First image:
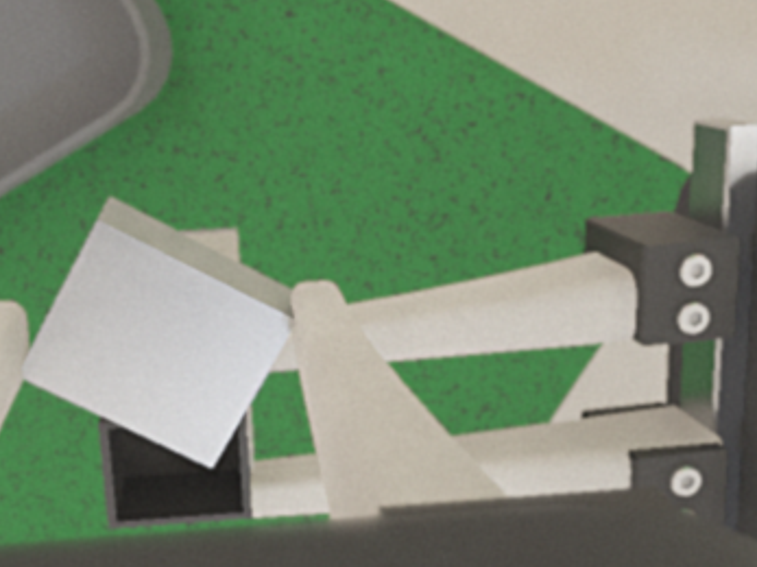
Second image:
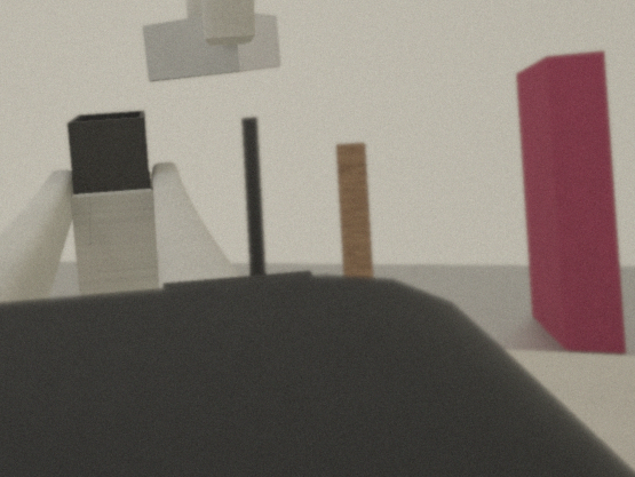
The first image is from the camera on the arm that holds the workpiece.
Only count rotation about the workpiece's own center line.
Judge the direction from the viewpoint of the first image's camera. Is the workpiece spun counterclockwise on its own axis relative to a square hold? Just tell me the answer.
No
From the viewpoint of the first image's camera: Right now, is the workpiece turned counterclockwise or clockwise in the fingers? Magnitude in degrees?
Clockwise, 32 deg
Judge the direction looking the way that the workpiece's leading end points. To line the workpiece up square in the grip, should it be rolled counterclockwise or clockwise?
Counterclockwise
